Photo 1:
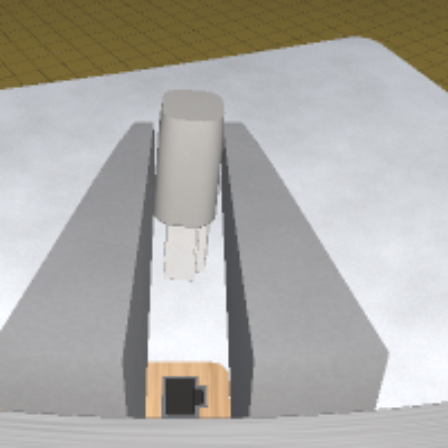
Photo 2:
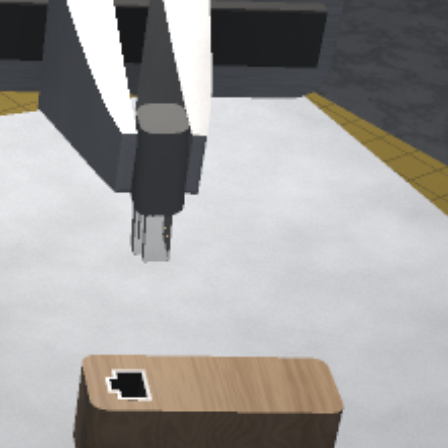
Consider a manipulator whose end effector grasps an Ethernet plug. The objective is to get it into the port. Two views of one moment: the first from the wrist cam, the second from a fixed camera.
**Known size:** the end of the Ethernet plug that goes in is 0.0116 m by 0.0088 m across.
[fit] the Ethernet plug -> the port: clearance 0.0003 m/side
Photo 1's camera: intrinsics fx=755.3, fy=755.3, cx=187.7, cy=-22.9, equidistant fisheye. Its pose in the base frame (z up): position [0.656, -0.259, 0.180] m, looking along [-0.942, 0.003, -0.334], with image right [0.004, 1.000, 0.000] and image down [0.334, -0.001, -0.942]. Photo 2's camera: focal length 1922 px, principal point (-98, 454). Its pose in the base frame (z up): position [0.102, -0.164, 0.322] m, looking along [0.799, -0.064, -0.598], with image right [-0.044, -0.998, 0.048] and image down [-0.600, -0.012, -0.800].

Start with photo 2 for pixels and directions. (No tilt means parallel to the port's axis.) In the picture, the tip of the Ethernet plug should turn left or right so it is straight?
left
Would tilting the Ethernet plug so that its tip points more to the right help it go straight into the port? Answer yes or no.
no
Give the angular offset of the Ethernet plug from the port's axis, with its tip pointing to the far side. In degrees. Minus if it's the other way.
5
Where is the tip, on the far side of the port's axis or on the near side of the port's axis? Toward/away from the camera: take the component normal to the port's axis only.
Near side
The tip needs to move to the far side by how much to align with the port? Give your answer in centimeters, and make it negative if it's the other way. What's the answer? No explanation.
0.2
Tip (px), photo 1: (179, 264)
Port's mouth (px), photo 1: (180, 396)
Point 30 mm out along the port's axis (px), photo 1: (179, 316)
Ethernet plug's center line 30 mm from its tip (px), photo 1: (189, 145)
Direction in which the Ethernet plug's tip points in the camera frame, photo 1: [-0.07, 0.96, 0.26]
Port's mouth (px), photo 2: (131, 384)
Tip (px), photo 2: (152, 249)
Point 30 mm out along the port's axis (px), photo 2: (145, 291)
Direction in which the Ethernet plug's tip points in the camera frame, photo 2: [0.02, 0.75, 0.66]
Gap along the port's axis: 4.4 cm
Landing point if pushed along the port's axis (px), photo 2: (132, 389)
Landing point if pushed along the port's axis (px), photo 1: (180, 390)
